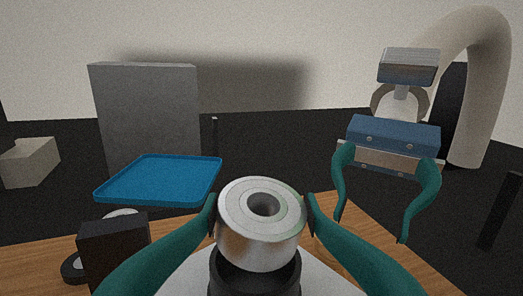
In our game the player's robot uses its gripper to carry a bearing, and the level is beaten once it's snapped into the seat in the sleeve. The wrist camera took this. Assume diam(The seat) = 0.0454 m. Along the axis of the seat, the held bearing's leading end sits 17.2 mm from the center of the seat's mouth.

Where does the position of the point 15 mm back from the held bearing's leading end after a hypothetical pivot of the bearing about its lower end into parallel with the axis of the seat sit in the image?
(257, 209)
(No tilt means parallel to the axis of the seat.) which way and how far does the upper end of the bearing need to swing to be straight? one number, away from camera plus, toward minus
+10°
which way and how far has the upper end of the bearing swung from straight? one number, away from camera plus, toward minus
-10°
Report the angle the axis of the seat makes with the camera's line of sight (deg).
45°
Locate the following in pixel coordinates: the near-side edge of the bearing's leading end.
(254, 271)
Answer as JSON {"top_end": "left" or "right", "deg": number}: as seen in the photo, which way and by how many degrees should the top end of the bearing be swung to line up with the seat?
{"top_end": "left", "deg": 7}
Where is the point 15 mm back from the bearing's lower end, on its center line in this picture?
(261, 213)
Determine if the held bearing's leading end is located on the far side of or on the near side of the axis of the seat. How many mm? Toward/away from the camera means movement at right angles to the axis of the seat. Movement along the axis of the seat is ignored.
far side, 0.1 mm
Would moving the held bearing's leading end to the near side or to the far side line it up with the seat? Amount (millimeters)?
near side, 0.1 mm
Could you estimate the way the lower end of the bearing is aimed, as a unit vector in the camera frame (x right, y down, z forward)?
[-0.17, 0.84, 0.51]
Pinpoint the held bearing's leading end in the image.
(256, 232)
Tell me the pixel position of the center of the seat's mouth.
(255, 257)
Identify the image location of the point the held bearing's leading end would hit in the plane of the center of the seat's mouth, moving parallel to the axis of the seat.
(255, 257)
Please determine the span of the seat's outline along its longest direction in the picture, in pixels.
80 px
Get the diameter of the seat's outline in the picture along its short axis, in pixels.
62 px
